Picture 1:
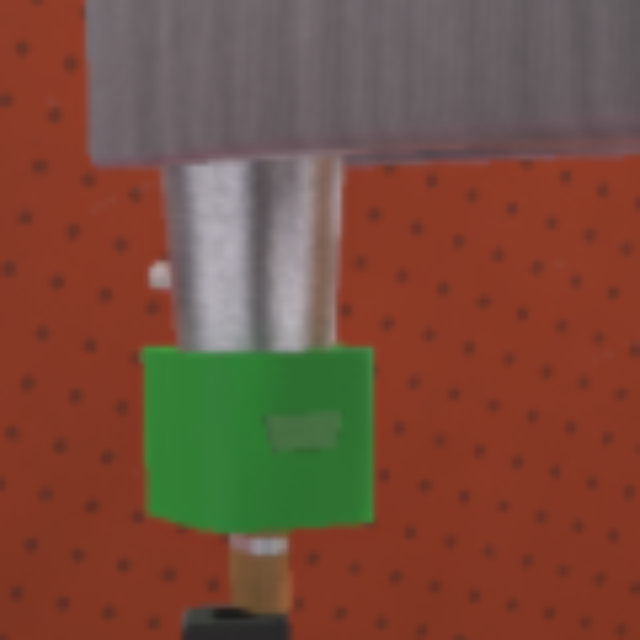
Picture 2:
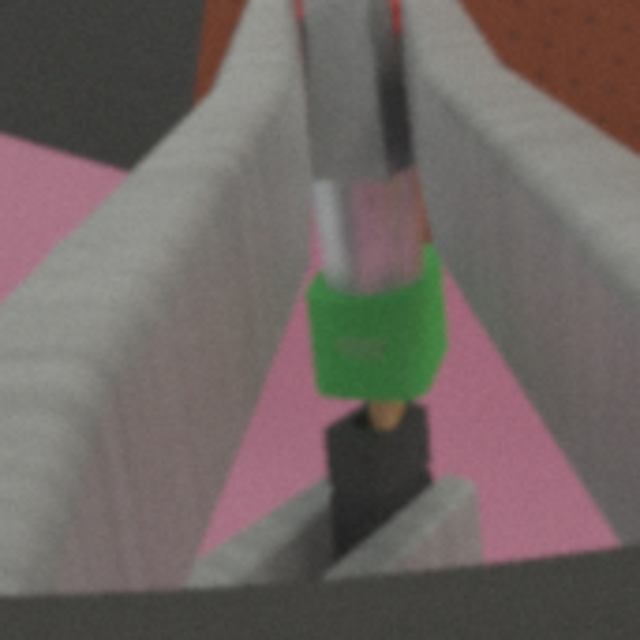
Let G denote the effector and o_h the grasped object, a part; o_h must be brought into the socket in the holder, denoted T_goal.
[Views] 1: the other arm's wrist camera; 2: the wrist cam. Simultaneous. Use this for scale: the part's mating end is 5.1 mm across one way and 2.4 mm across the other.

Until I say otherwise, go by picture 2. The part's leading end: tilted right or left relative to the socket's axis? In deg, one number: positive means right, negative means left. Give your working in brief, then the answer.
Leading end at (388, 416)
30 mm back along its center line: (359, 122)
If it were straight, that would be at (363, 116)
The difference has a component of 3.9 px left
At about 11.28 px/mm, that's 3.9 / 11.28 = 0.3 mm
Its tail end leans asin(0.3 / 30) = 1° that way, so its leading end points right
Answer: 1
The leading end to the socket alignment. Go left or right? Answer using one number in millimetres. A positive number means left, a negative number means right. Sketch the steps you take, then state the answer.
Leading end at (388, 416), socket at (375, 415)
Gap along the axis ≈ 0.3 mm
Pushed straight in, it lands at (388, 418)
Its miss has a component of 12.6 px right
Scale that way ≈ 10.53 px/mm
Offset = 12.6 / 10.53 = 1.2 mm
Answer: 1.2
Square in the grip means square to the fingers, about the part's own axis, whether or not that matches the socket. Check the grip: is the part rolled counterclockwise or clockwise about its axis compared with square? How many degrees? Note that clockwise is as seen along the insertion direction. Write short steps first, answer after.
Across its leading end, its midline runs from (376, 415) to (400, 416)
Square in the fingers, that would run from (375, 417) to (400, 415)
So it's rolled about 16° clockwise
Answer: 16 deg clockwise
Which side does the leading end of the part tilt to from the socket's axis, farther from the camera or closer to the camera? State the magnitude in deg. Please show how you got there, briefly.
Leading end at (388, 416)
30 mm back along its center line: (359, 122)
If it were straight, that would be at (363, 116)
The difference has a component of 4.8 px closer to the camera
At about 3.05 px/mm, that's 4.8 / 3.05 = 1.6 mm
Its tail end leans asin(1.6 / 30) = 3° that way, so its leading end points farther from the camera
Answer: 3 deg farther
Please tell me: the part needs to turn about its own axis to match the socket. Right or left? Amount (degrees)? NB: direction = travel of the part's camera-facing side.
23 deg left
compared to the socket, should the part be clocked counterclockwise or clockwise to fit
clockwise
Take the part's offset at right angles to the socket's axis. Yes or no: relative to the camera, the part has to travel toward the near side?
No
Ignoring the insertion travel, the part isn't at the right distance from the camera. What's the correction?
Move it farther from the camera.
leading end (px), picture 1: (260, 607)
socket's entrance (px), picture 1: (234, 613)
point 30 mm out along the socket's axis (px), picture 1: (210, 106)
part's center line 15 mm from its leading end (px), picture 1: (255, 354)
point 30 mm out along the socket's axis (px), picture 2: (349, 117)
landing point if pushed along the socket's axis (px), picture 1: (260, 612)
